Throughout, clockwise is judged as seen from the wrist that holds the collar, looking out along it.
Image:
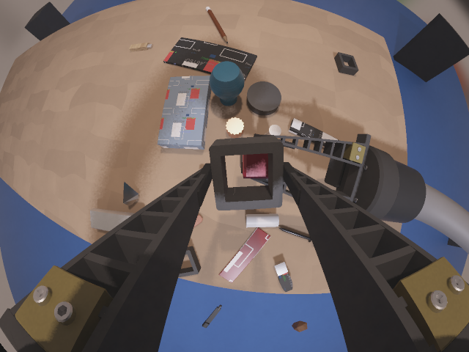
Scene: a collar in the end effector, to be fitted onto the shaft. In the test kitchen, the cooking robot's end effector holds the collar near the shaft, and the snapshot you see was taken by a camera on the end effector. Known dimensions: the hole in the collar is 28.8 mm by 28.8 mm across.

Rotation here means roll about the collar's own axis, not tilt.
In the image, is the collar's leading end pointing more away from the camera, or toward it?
away
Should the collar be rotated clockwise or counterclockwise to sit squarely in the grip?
clockwise
